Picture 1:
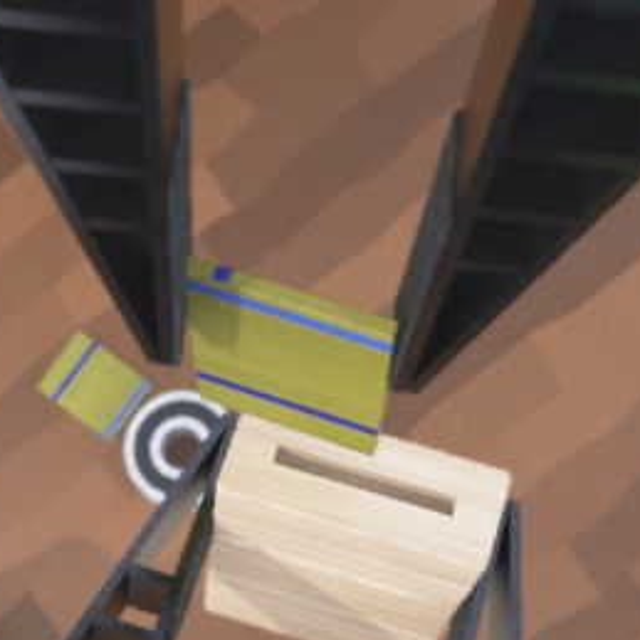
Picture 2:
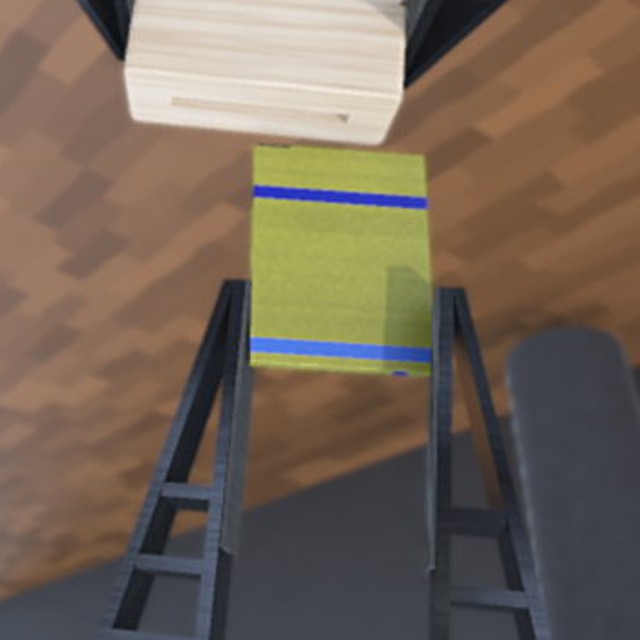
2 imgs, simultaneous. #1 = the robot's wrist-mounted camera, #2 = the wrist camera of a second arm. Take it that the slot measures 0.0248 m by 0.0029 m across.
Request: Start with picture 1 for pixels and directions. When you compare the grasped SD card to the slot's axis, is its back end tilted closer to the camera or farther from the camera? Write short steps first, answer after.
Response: If it were straight, the grasped SD card would be seen about 29° from end-on
It's seen about 24° from end-on
Its back end leans 29 - 24 = 5° closer to the camera, so its leading end points farther from the camera
So: Closer

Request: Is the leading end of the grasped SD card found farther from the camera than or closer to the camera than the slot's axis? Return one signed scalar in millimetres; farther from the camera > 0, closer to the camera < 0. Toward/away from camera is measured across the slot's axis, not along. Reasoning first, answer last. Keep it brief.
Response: Picture 1: leading end at [288, 421], slot at [364, 480]
Picture 2: leading end at [338, 152], slot at [258, 110]
Let g be the gap along the axis, d the offset away from picture 1's camera, and s the offset to the right in picture 1
s ≈ -11.7 mm
In picture 1 it looks 4.1 mm out along the axis: 0.46 g + 0.88 d + 0.07 s = 4.1
In picture 2 it looks 4.8 mm out along the axis: 0.89 g + 0.45 d + 0.01 s = 4.8
Solving: g = 3.7 mm, d = 3.7 mm
So: 3.7

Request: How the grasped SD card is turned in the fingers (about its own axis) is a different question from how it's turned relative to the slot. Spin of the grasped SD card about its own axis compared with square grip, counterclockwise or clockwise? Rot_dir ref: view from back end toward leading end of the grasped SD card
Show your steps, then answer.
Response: Across its leading end, its midline runs from [203, 393] to [375, 450]
Square in the fingers, that would run from [198, 413] to [380, 429]
So it's rolled about 14° clockwise
So: Clockwise

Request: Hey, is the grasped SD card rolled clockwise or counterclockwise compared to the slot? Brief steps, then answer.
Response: Across its leading end, its midline runs from [203, 393] to [375, 450]
Matched to the slot, that would run from [201, 398] to [377, 444]
So it's rolled about 4° clockwise
So: Clockwise

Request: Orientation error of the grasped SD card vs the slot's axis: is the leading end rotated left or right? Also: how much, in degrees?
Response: 4° right

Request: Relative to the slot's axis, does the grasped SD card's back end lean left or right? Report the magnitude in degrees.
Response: 4° left

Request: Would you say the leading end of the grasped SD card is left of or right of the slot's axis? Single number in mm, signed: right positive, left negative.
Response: -11.7

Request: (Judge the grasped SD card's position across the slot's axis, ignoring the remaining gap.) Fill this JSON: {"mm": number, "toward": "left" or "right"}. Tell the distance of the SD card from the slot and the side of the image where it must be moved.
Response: {"mm": 11.7, "toward": "right"}
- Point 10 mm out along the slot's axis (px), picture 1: [377, 444]
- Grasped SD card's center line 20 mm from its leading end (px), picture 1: [289, 349]
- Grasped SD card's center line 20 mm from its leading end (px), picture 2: [340, 283]
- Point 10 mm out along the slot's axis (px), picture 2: [252, 176]
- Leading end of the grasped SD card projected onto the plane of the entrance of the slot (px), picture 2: [340, 128]
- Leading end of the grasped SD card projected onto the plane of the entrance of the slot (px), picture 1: [286, 434]
